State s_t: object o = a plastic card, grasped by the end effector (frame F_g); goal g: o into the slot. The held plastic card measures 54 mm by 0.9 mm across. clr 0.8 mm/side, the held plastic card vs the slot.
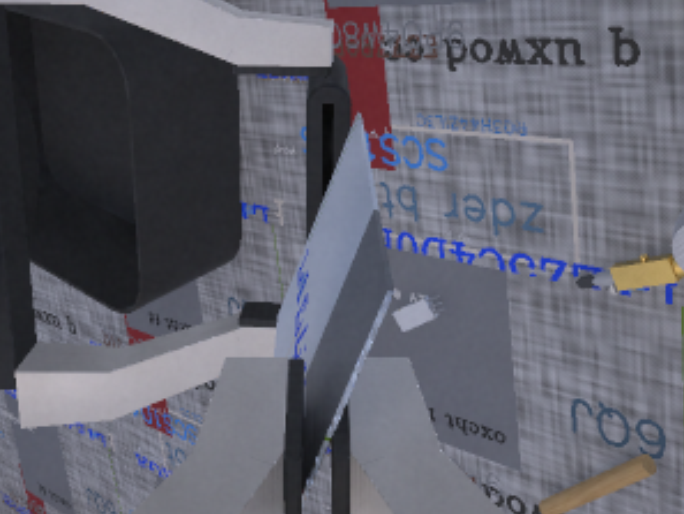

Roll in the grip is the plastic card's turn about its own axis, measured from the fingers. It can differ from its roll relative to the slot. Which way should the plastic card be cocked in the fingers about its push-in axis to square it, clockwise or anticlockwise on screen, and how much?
anticlockwise, 20.0°
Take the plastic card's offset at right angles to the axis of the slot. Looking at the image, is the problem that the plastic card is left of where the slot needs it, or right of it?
It's left of it.
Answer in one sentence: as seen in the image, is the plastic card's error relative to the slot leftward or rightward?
Its error is leftward.
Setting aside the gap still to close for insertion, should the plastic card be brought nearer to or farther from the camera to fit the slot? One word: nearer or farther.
farther
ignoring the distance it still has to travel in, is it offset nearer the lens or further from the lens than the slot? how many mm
nearer the lens, 2.0 mm
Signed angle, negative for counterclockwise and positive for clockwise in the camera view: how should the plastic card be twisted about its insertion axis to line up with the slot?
-20.0°
